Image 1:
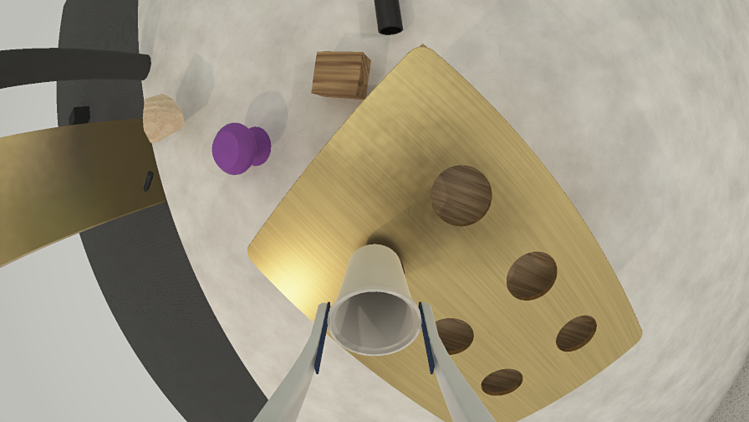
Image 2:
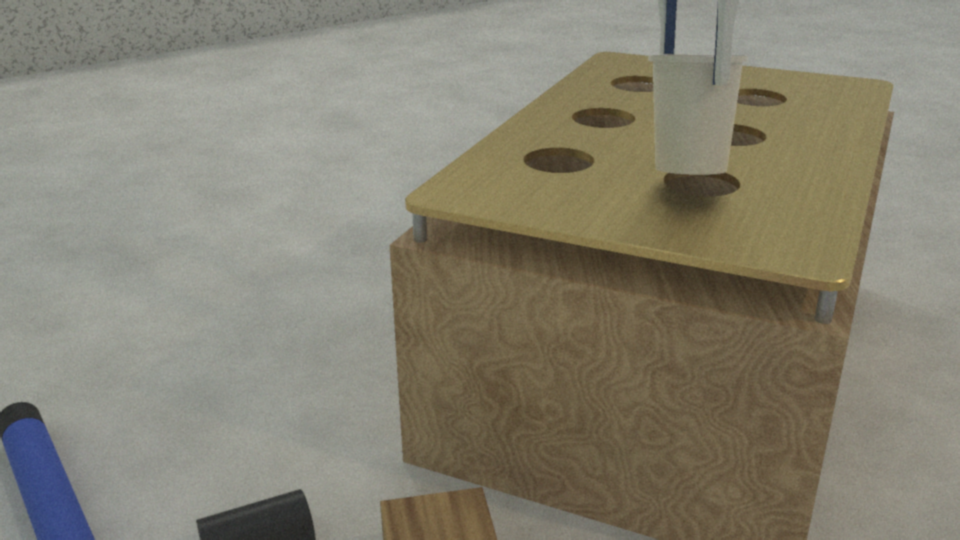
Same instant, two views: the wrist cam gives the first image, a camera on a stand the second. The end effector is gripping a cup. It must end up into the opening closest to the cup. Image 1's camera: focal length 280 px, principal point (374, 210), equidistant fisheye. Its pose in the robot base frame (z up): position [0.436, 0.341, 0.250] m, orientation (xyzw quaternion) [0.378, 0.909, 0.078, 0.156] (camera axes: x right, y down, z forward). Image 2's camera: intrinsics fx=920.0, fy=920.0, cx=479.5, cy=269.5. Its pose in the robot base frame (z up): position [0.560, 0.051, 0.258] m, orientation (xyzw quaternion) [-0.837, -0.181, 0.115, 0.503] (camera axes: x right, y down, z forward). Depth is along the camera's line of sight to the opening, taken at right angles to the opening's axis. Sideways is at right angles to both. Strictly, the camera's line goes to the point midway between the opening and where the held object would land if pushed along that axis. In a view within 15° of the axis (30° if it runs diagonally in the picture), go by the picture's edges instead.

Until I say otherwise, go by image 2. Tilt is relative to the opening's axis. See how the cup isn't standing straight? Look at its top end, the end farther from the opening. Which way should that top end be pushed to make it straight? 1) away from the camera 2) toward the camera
2

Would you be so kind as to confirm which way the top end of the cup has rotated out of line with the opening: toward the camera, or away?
Away

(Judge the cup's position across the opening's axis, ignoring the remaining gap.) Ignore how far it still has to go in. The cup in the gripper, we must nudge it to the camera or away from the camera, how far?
Away from the camera, 2.8 mm.

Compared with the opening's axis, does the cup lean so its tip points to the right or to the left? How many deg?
Right, 3°

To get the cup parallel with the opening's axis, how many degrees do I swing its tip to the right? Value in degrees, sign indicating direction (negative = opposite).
-3
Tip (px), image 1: (374, 267)
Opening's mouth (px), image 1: (377, 271)
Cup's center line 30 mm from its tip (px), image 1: (374, 308)
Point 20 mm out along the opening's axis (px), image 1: (367, 292)
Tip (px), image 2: (690, 169)
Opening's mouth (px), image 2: (701, 181)
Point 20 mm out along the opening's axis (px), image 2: (707, 128)
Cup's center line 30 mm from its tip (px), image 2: (695, 84)
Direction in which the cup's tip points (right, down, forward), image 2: [0.00, 0.97, 0.24]
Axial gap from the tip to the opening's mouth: 5.4 mm
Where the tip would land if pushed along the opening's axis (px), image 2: (689, 183)
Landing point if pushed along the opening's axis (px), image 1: (376, 262)

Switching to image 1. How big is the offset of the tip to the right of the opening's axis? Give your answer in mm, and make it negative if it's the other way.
-2.1

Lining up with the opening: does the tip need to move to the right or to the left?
Right
